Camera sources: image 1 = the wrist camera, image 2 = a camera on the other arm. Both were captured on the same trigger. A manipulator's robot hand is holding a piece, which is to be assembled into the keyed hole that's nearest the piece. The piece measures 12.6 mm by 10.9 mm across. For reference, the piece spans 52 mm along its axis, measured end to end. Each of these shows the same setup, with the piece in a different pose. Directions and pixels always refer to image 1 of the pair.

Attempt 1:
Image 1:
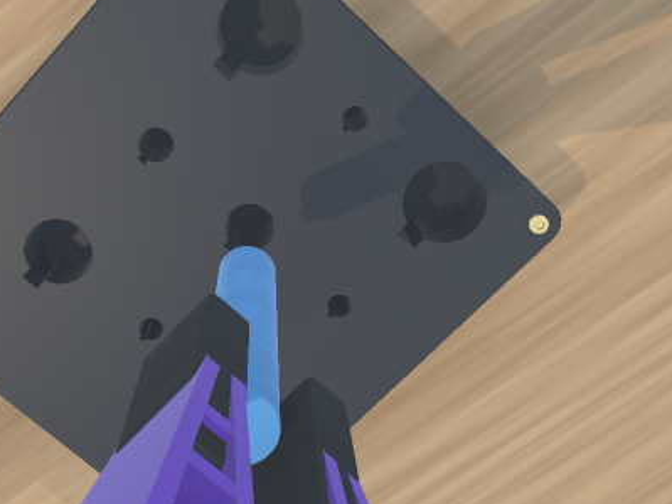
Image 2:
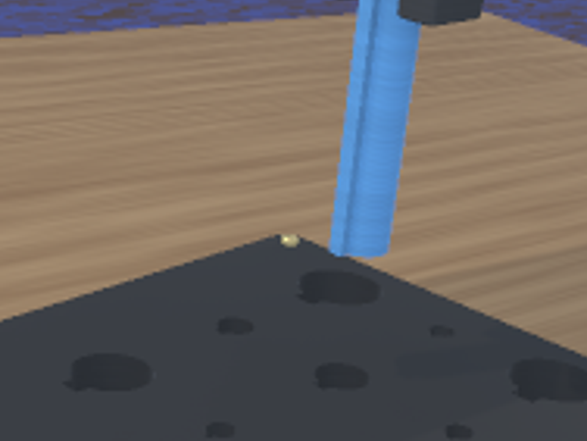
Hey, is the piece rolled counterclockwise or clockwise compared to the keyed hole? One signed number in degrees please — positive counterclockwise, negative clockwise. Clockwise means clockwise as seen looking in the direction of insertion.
0
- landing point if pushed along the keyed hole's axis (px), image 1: (249, 227)

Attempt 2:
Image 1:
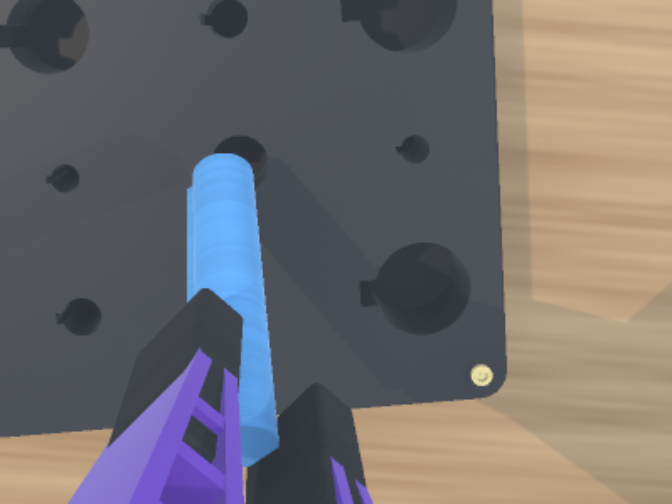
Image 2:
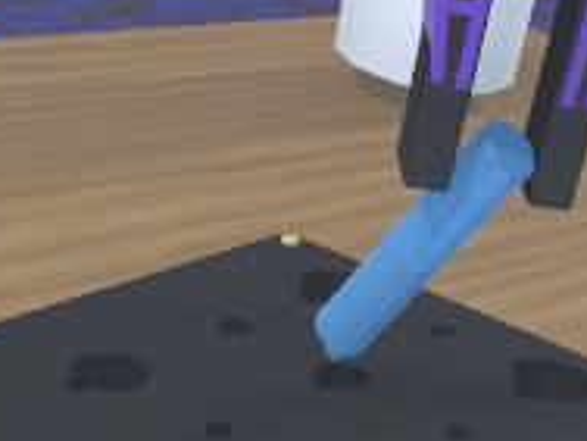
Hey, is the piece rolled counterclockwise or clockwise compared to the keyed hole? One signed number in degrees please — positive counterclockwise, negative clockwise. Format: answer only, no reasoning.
31
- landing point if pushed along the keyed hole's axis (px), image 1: (225, 166)

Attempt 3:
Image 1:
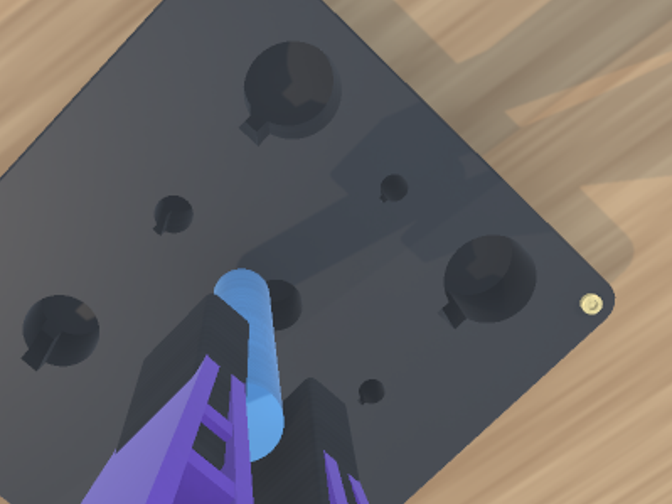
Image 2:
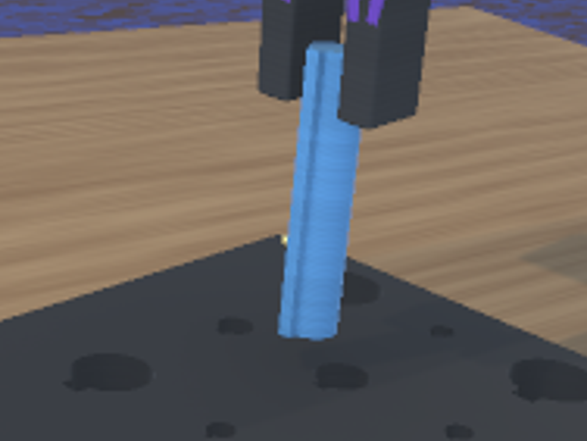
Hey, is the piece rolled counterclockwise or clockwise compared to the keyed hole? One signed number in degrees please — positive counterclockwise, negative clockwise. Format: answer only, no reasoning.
-2
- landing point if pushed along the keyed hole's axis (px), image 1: (241, 282)
